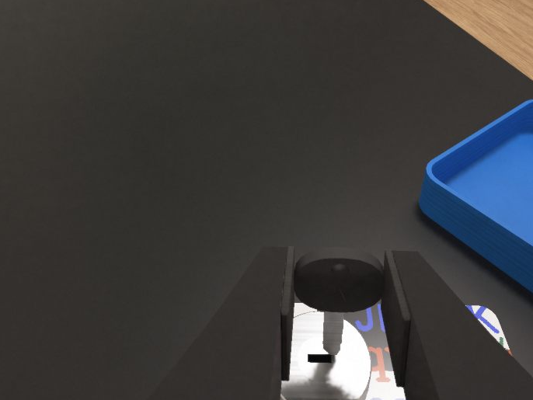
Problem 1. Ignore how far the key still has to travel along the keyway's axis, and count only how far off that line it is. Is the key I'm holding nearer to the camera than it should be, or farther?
It's farther than it should be.
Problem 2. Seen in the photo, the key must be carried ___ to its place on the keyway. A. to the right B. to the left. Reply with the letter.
B
